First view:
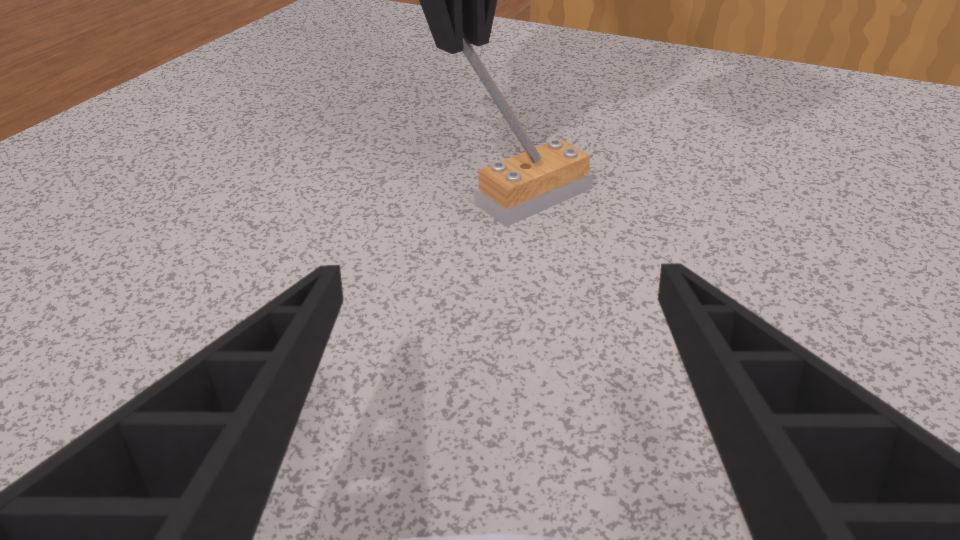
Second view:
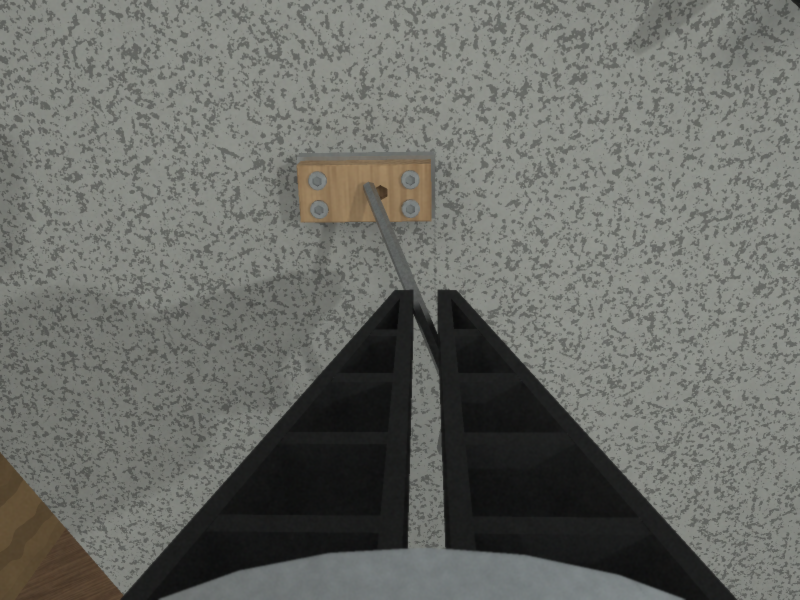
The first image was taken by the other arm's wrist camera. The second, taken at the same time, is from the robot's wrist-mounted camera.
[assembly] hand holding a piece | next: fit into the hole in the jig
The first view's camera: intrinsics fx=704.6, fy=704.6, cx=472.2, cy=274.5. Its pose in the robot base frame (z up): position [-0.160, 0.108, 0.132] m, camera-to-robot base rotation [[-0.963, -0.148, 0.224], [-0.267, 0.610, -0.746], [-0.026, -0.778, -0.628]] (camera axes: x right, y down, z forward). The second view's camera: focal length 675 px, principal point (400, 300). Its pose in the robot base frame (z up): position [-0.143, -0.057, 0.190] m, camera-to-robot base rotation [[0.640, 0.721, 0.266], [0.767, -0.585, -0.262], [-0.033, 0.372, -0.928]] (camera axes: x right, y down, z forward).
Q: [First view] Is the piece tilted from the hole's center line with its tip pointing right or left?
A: Right

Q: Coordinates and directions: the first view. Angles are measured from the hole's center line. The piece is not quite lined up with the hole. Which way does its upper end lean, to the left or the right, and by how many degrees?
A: To the left, 32.7°

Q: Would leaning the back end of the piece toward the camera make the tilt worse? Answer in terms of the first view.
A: No

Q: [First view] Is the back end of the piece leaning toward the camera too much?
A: No
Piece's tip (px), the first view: (537, 160)
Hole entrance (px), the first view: (525, 166)
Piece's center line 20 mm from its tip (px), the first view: (505, 109)
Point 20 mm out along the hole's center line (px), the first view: (527, 110)
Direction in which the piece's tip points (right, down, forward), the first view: [0.55, 0.76, 0.36]
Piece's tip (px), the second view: (368, 186)
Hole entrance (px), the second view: (380, 192)
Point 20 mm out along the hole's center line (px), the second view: (375, 211)
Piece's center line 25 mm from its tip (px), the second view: (395, 252)
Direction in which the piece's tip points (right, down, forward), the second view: [-0.29, -0.74, 0.61]
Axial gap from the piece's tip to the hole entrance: 2.1 mm
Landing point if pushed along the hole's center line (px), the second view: (368, 184)
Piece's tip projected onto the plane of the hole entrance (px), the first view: (537, 166)

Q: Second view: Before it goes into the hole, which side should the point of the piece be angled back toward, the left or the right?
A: It should be angled back toward the right.

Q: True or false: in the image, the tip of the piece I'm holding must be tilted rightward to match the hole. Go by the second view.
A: True
